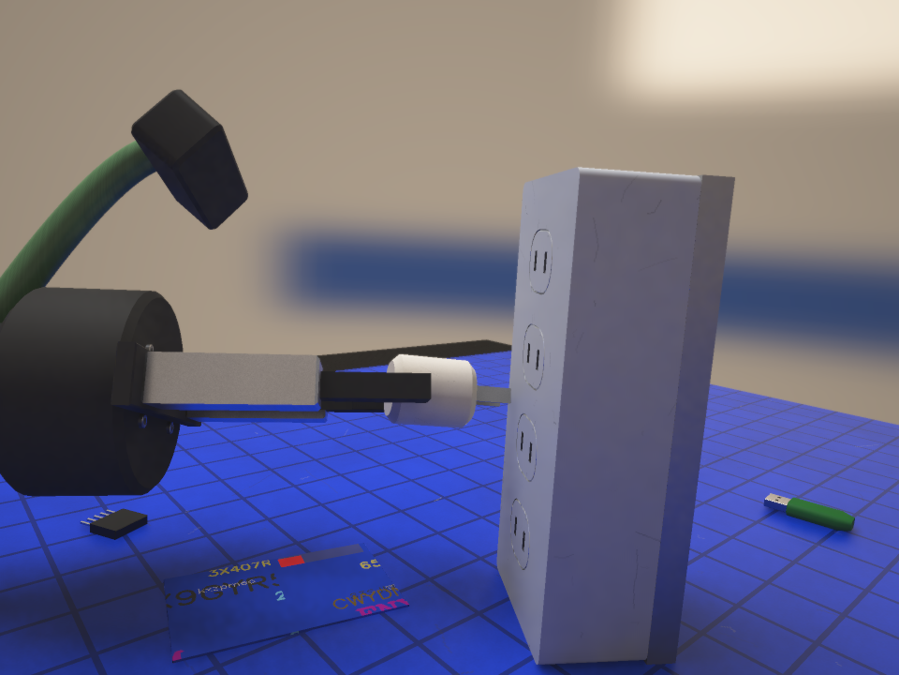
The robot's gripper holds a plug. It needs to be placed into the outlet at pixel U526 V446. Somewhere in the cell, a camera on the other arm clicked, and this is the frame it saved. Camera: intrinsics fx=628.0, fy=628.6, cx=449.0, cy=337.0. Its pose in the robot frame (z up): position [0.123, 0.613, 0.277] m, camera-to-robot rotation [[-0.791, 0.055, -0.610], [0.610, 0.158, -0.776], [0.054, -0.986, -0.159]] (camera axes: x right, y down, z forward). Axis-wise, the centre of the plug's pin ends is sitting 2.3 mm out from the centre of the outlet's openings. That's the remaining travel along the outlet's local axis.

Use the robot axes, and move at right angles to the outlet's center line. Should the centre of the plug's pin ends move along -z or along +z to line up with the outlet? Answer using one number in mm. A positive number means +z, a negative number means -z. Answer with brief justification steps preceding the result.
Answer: Move down in the image ≈ 19.4 mm, along [0.14, 0.25, -0.96]
Move farther from the camera ≈ -24.9 mm, along [-0.48, -0.83, -0.29]
z: 19.4 × -0.96 + -24.9 × -0.29 = -11.4 mm
Answer: -11.4

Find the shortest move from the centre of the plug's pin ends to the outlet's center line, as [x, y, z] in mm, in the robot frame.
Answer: [14.6, 25.6, -11.4]

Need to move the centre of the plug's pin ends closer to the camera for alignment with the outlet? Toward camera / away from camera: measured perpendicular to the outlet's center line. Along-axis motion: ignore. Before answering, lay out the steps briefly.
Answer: Leading end at (505,397), outlet at (526,446)
Gap along the axis ≈ 2.3 mm
Pushed straight in, it lands at (510,397)
Its miss has a component of 15.6 px farther from the camera
Scale that way ≈ 0.63 px/mm
Offset = 15.6 / 0.63 = 24.8 mm
Answer: Yes

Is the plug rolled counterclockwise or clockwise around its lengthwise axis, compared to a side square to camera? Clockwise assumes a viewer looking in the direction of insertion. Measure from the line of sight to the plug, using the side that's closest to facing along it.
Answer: Counterclockwise

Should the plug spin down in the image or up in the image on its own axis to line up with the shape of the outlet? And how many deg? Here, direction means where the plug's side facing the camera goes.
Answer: 22° down

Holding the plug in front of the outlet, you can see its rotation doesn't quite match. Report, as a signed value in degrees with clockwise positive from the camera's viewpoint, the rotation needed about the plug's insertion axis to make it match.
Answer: +22 degrees

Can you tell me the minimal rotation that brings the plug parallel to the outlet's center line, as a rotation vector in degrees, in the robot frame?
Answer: [3, 5, -6]

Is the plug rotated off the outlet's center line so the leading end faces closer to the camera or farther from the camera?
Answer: Farther

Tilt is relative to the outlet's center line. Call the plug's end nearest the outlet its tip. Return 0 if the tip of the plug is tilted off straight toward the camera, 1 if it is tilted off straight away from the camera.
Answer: 1

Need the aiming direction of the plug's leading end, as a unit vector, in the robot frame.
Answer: [-0.91, 0.40, -0.09]

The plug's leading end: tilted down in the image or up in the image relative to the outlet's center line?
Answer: Down

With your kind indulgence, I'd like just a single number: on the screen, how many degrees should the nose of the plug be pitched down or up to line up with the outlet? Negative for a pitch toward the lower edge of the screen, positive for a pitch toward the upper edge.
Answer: +3°
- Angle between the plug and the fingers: 8°
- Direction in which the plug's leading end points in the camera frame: [0.96, 0.10, 0.26]
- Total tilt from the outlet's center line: 8°
